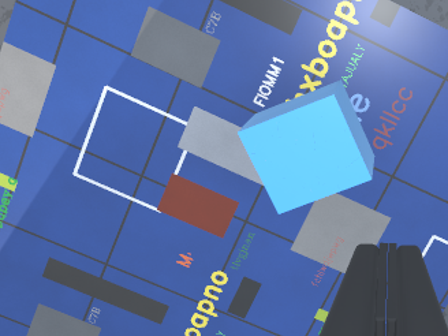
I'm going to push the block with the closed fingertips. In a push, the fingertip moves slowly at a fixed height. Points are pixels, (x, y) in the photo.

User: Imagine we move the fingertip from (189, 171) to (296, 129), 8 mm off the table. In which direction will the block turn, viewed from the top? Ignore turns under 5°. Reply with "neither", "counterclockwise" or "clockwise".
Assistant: clockwise
